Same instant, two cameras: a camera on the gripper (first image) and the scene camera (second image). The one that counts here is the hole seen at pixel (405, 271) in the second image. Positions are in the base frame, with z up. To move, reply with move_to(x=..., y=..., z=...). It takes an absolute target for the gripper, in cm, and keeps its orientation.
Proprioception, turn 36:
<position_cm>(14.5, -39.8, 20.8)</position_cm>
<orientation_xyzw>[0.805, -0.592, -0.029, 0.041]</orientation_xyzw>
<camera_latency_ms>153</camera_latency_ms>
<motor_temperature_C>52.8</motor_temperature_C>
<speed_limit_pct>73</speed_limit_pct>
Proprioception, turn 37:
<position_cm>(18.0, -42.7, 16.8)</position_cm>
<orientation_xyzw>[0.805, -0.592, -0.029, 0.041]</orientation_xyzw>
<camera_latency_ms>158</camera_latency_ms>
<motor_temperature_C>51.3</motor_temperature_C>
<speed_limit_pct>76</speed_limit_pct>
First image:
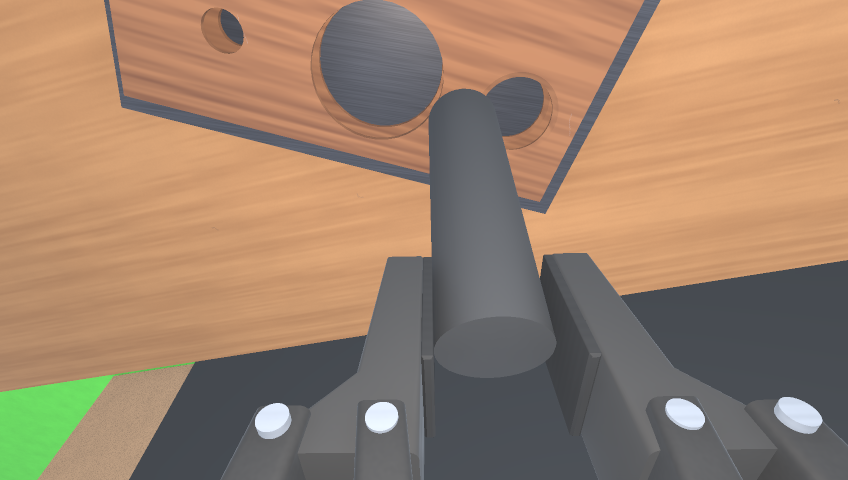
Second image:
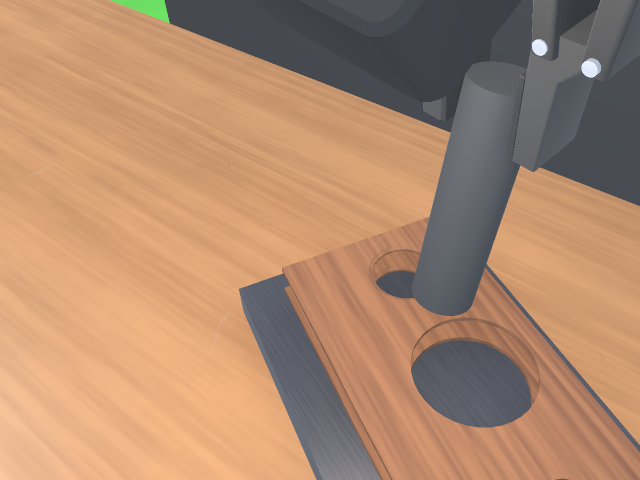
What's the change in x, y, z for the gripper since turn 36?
(3.5, -2.9, -4.0)
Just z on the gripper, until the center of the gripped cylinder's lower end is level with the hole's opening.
move_to(x=18.0, y=-42.7, z=16.4)
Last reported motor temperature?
51.3 C
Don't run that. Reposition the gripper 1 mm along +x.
move_to(x=18.1, y=-42.7, z=16.8)
